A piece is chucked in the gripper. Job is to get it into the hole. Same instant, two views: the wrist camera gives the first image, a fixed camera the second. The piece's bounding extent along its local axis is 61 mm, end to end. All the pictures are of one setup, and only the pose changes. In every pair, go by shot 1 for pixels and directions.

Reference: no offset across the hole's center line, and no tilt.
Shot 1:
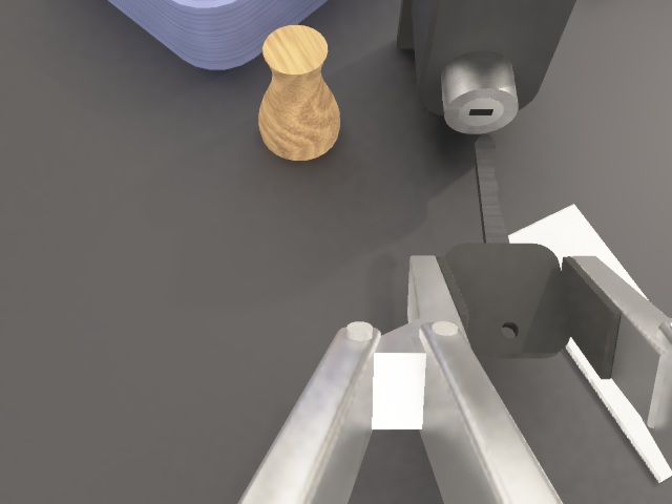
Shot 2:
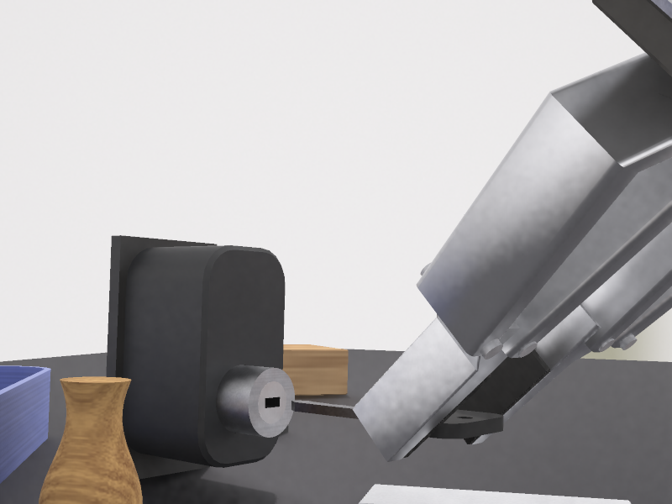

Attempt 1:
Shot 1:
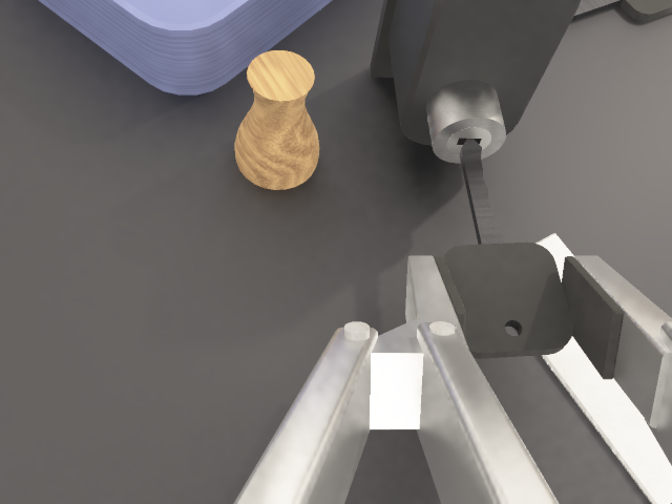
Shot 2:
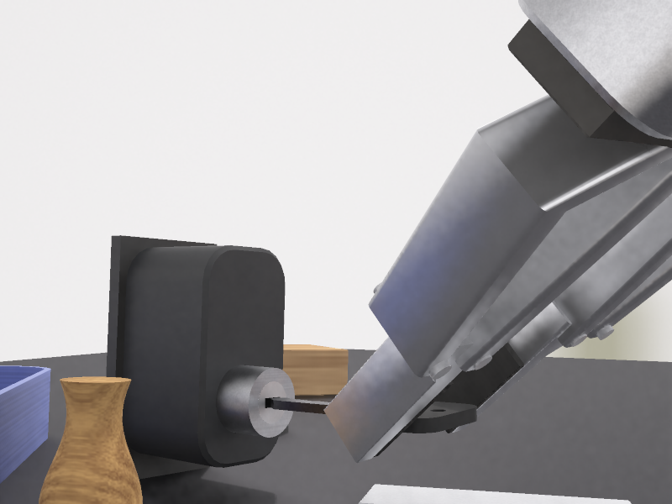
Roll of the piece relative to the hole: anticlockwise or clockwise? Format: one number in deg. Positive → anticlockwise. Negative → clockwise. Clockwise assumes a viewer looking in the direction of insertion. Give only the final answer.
3
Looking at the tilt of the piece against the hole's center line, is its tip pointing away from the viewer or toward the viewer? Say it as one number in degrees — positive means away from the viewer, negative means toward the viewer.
1
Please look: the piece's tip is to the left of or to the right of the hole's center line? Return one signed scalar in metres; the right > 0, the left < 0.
0.000
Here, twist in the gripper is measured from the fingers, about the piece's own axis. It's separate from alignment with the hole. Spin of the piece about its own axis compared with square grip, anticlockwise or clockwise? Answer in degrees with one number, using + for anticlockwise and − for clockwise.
-2
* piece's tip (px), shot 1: (469, 142)
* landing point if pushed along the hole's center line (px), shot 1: (469, 141)
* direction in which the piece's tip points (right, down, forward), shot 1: [-0.08, -0.87, 0.49]

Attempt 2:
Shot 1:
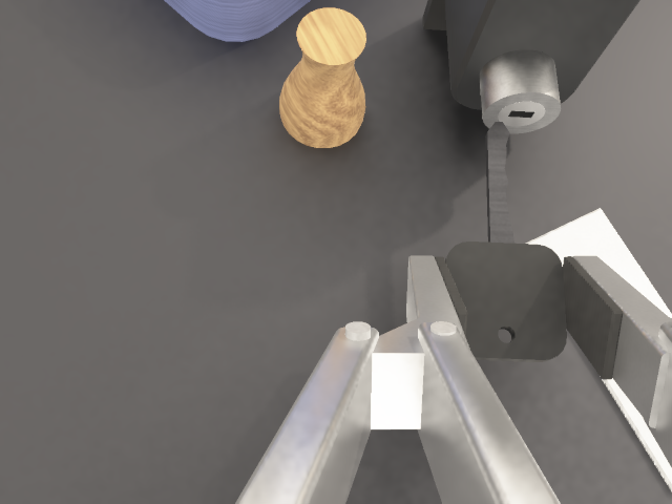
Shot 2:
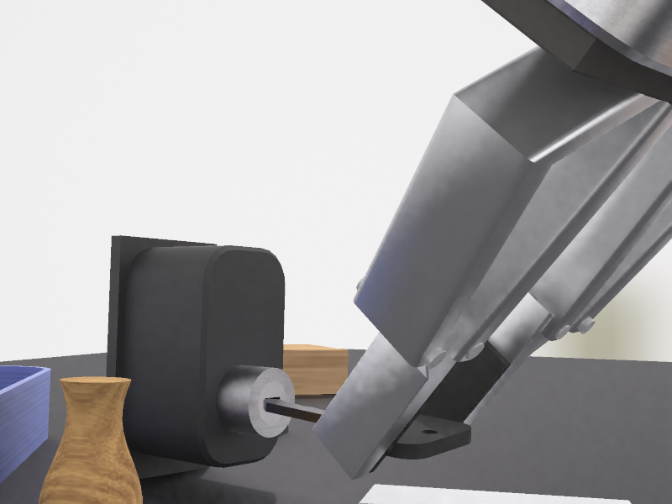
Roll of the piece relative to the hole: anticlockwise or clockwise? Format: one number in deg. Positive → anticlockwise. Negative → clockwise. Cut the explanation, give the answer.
5
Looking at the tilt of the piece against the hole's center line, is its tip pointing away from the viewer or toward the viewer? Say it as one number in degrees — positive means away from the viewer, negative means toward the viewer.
-3
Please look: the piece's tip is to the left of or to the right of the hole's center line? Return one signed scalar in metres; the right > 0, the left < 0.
-0.006
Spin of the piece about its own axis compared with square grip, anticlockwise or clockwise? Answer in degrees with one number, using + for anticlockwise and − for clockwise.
0
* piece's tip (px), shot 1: (497, 124)
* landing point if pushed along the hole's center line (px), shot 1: (496, 111)
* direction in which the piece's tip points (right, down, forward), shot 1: [0.04, -0.95, 0.30]

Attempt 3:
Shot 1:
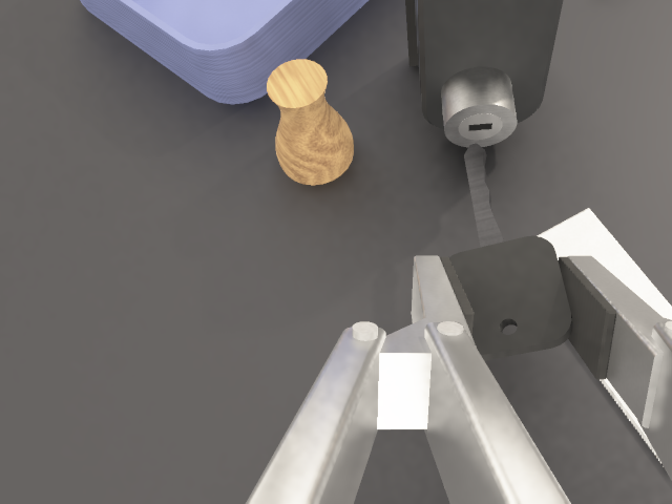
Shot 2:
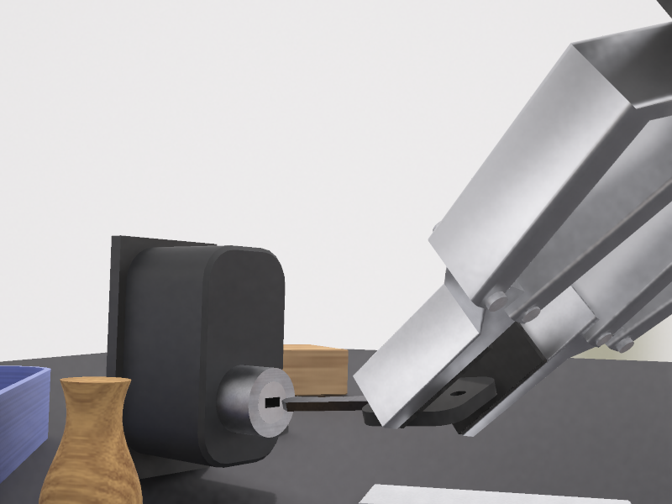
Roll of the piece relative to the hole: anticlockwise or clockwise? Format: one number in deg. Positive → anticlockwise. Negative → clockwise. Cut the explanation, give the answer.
14
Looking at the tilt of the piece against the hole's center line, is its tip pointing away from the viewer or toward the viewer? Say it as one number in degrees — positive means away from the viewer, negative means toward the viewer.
5
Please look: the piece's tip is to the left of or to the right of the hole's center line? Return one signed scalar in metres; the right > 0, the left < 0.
-0.002
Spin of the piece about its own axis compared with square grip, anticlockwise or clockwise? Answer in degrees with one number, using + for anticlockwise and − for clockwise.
23
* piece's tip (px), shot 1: (474, 146)
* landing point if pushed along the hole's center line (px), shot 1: (471, 126)
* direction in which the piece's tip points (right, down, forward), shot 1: [-0.04, -0.84, 0.54]

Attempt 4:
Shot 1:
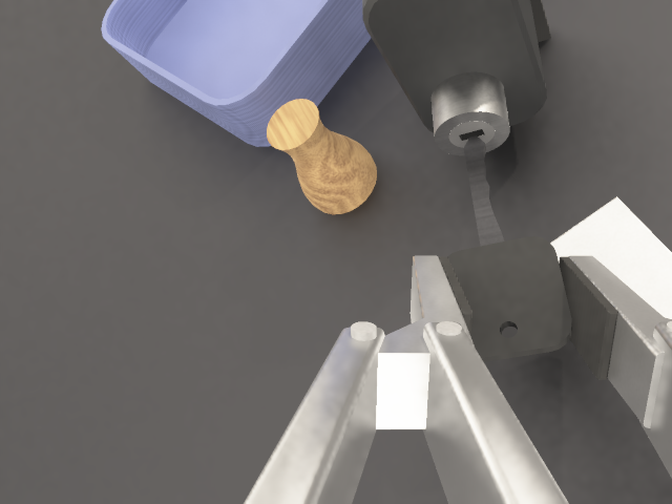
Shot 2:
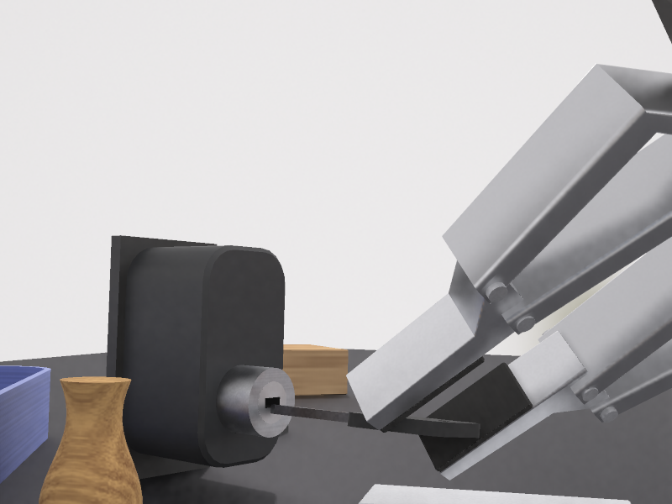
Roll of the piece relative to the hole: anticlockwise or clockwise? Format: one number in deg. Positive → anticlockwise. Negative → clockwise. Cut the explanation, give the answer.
-7
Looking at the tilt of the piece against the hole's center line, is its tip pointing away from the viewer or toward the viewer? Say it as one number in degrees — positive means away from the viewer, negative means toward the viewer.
1
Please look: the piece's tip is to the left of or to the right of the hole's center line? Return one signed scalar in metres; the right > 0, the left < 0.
0.000
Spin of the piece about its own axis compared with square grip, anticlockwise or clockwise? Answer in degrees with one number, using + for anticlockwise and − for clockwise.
20
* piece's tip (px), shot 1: (473, 139)
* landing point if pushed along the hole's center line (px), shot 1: (473, 138)
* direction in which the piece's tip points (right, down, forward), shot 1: [-0.06, -0.88, 0.47]

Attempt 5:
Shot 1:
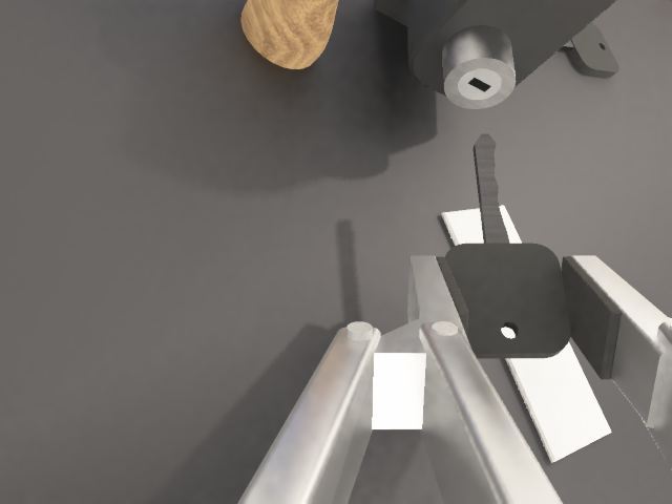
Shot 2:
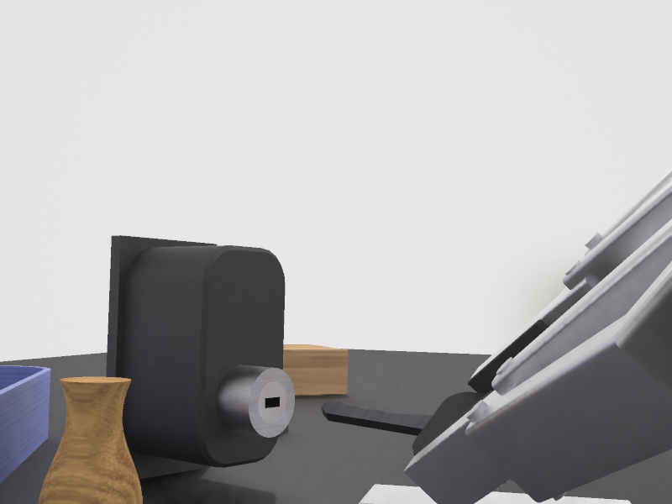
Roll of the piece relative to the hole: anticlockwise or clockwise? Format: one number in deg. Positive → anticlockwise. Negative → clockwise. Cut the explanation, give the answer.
30
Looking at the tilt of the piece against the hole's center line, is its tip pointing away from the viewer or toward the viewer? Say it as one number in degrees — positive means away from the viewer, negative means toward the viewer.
-5
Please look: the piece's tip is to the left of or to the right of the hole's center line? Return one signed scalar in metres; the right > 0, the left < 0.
0.000
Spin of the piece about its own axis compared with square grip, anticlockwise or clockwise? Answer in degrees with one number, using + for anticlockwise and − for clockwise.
0
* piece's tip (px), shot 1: (484, 136)
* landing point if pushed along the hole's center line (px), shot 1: (479, 84)
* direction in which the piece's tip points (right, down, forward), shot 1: [-0.01, -0.90, 0.45]
